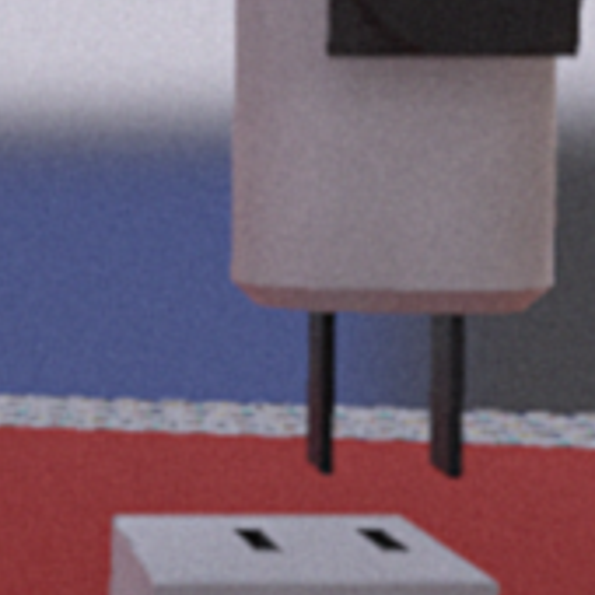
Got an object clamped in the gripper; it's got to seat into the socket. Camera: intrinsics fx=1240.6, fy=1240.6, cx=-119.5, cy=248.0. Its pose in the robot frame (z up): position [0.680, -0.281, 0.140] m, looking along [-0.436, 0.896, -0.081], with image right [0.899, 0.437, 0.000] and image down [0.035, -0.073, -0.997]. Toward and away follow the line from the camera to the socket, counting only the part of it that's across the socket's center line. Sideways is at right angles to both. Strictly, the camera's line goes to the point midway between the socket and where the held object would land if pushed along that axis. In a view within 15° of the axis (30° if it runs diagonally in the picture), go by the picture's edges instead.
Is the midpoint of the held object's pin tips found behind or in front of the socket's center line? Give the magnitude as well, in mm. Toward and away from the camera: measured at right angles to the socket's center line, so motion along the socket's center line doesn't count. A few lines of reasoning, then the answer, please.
Leading end at x=382, y=471, socket at x=318, y=538
Gap along the axis ≈ 5.7 mm
Pushed straight in, it lands at x=380, y=524
Its miss has a component of 20.3 px away from the viewer
Scale that way ≈ 2.66 px/mm
Offset = 20.3 / 2.66 = 7.6 mm
Final answer: 7.6 mm behind
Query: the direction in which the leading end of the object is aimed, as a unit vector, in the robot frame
[0.02, -0.04, -1.00]
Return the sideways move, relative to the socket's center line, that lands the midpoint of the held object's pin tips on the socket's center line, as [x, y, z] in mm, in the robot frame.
[-5.3, -8.1, 0.1]
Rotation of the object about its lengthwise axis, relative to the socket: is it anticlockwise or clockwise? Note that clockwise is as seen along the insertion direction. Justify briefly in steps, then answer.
Across its leading end, its midline runs from x=312, y=469 to x=452, y=473
Matched to the socket, that would run from x=314, y=471 to x=449, y=471
So it's rolled about 7° clockwise
Final answer: clockwise
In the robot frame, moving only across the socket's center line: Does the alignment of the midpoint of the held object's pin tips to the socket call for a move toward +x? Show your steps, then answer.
Move to the right ≈ -5.9 mm, along [1.00, 0.08, 0.00]
Move away from the viewer ≈ -7.7 mm, along [-0.08, 1.00, -0.01]
x: -5.9 × 1.0 + -7.7 × -0.08 = -5.3 mm
Final answer: no
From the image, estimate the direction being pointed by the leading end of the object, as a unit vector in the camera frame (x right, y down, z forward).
[0.00, 1.00, 0.04]
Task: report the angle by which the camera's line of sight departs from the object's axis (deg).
78
